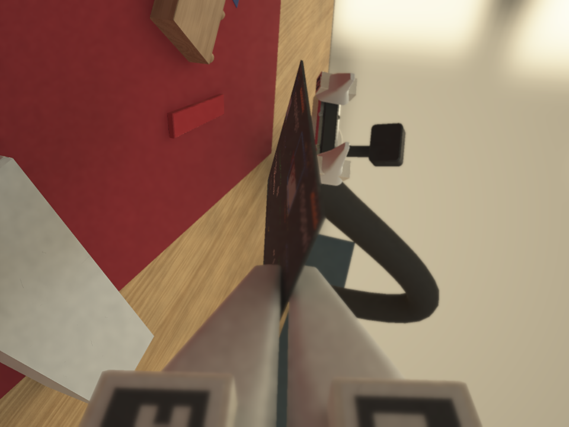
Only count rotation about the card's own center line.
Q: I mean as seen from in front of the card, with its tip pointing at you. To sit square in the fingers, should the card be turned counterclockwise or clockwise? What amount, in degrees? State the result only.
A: 14° clockwise
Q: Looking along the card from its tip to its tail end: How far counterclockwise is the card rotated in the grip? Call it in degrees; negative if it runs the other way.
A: 14
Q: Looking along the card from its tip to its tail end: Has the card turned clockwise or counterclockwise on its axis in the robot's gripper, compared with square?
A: counterclockwise
